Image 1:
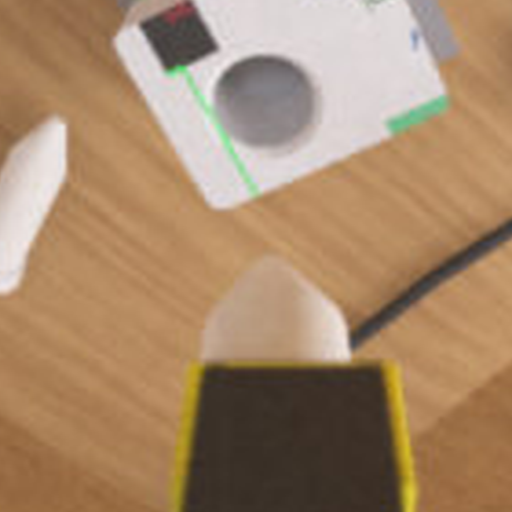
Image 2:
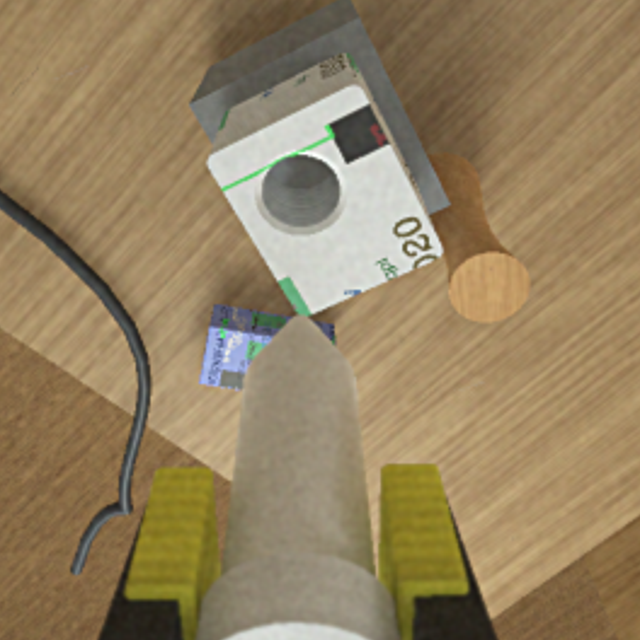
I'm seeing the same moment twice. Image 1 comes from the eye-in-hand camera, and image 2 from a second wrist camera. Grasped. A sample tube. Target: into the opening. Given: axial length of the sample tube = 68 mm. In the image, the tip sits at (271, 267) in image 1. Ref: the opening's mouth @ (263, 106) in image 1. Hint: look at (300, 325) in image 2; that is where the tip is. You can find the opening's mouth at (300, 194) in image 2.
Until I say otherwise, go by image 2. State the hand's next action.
Shift the sample tube 2.1 mm to the near side. Then push it straight in.
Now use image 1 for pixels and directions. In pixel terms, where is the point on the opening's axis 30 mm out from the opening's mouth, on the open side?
(261, 172)
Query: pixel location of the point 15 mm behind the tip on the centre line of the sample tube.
(274, 326)
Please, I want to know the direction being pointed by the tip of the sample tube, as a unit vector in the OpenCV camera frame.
[-0.04, -0.34, 0.94]
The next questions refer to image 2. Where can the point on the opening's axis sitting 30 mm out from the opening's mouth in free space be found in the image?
(301, 243)
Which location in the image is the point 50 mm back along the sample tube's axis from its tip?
(298, 548)
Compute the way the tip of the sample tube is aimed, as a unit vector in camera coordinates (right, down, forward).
[0.01, -0.38, 0.93]
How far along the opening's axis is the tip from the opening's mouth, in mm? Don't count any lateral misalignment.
61.1 mm
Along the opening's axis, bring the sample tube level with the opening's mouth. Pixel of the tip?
(300, 200)
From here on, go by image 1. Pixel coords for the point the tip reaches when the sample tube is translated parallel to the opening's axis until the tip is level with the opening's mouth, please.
(272, 106)
